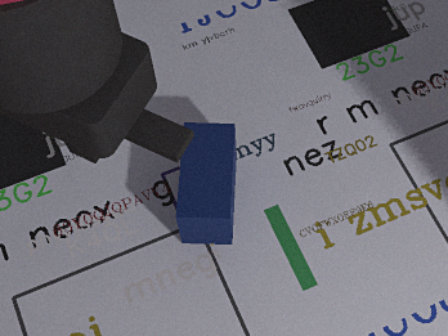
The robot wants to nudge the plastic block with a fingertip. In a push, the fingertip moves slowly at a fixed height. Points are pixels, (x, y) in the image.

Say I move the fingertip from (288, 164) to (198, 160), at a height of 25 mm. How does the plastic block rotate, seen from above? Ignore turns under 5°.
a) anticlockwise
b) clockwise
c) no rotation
a
